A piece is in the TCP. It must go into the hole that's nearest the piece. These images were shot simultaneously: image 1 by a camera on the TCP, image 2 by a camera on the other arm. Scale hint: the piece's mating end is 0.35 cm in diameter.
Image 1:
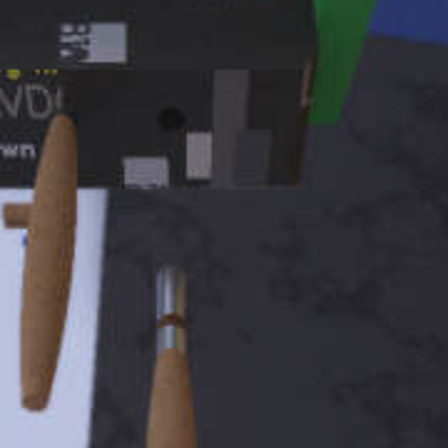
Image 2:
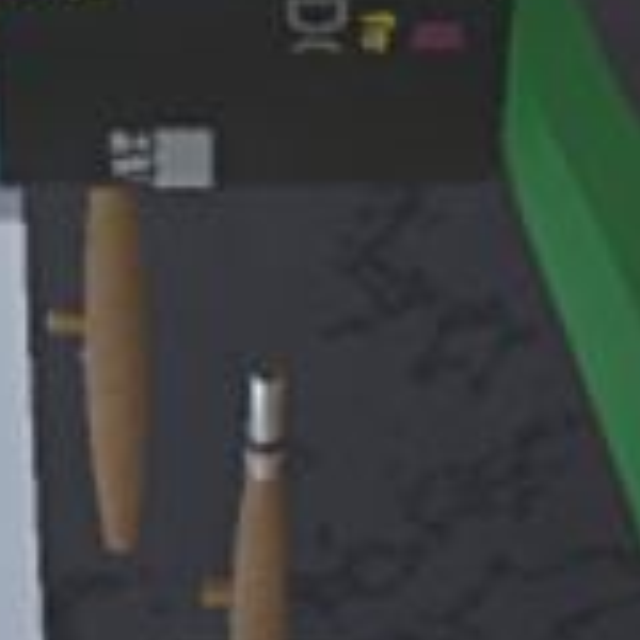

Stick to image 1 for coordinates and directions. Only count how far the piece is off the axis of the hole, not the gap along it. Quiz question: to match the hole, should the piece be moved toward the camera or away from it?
Toward it
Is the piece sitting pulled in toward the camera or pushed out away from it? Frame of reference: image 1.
Pushed out away from the camera, 2 mm.
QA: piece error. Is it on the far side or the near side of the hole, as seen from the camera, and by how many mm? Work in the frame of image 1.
Far side, 2 mm
